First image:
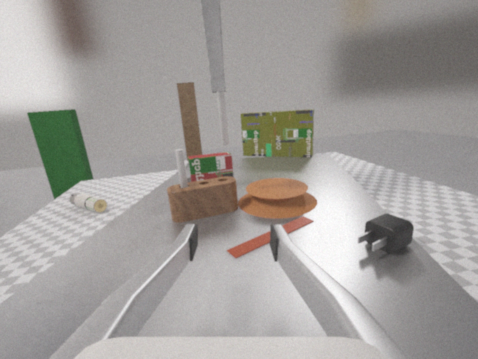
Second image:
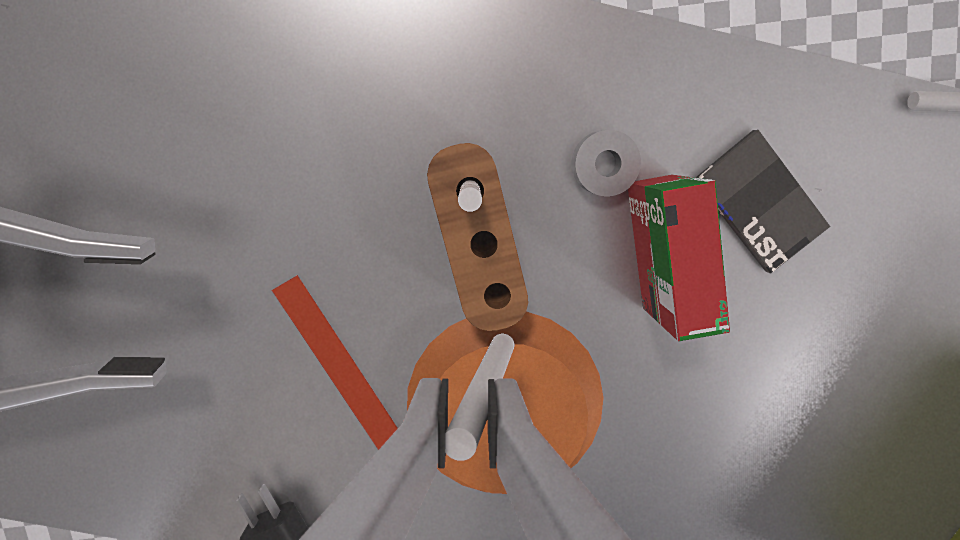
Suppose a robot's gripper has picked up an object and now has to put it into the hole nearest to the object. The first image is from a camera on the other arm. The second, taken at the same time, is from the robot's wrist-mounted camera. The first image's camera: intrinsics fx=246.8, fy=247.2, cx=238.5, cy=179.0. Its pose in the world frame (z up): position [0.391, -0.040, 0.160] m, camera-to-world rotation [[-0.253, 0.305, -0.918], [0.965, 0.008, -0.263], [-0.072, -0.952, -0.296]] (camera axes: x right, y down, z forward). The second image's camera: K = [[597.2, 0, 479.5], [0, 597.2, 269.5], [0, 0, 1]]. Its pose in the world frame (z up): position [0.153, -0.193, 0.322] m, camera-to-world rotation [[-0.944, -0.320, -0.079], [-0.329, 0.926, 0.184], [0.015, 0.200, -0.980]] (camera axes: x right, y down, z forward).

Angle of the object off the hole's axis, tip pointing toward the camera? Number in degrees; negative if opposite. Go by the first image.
-11
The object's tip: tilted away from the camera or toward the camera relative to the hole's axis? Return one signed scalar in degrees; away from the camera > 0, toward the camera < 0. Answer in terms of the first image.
11
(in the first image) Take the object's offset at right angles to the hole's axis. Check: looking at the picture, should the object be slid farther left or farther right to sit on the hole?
Farther left
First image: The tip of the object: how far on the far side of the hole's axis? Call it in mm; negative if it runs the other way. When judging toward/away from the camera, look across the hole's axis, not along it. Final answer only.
0.3
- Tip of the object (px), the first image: (225, 143)
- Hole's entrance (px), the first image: (222, 179)
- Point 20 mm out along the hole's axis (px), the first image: (221, 163)
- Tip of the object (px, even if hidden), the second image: (503, 343)
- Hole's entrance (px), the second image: (497, 296)
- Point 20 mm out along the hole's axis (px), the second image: (499, 308)
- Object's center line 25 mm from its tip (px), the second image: (492, 367)
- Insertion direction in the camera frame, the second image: [-0.01, -0.20, 0.98]
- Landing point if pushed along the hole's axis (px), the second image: (498, 312)
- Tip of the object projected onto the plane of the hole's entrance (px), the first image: (228, 179)
